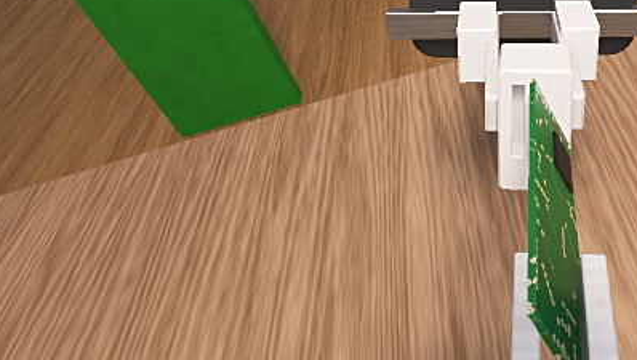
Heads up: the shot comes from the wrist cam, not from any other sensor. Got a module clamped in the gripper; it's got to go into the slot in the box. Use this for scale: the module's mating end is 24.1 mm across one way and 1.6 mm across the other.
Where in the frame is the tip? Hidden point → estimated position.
(549,112)
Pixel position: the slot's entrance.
(518,122)
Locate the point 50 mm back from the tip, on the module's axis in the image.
(557,267)
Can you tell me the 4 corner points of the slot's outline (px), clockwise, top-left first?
(511,85), (524,85), (523,156), (511,156)
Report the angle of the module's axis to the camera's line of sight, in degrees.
36.3°
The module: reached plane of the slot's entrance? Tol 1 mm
no
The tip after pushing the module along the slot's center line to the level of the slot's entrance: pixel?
(548,96)
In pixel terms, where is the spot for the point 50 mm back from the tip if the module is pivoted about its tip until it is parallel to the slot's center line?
(557,267)
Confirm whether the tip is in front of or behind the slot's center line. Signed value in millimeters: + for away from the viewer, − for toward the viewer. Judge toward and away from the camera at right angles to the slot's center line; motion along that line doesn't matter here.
-9.4
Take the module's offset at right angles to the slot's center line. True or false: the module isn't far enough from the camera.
True
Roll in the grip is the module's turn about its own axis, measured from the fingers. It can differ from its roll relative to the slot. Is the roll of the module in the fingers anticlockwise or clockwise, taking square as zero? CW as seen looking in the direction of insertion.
anticlockwise
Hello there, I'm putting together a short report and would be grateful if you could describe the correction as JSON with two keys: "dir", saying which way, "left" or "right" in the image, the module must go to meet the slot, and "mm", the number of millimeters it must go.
{"dir": "left", "mm": 9.3}
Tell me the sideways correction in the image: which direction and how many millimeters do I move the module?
Left, 9.3 mm
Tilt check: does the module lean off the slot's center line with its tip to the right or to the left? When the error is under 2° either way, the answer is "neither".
neither
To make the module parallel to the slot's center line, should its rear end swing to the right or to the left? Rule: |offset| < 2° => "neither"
neither
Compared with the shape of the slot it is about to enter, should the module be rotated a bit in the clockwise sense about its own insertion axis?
Yes
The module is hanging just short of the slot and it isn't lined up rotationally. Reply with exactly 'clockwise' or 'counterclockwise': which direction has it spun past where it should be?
counterclockwise
